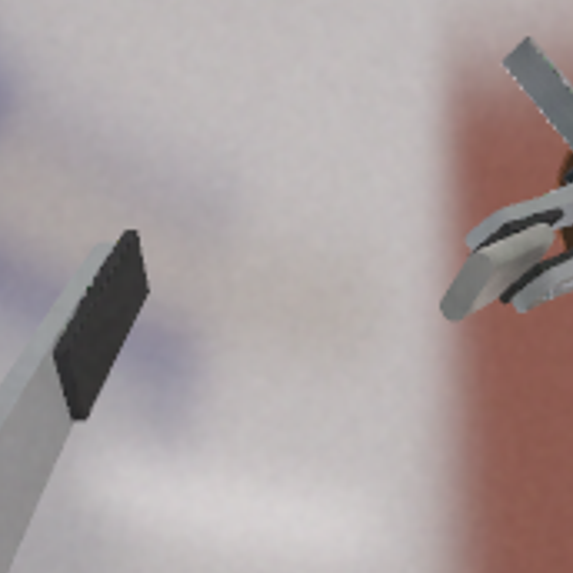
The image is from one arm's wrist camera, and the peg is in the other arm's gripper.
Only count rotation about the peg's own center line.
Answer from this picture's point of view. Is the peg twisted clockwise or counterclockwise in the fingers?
counterclockwise
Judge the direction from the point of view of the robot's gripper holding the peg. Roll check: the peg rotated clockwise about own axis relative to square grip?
yes
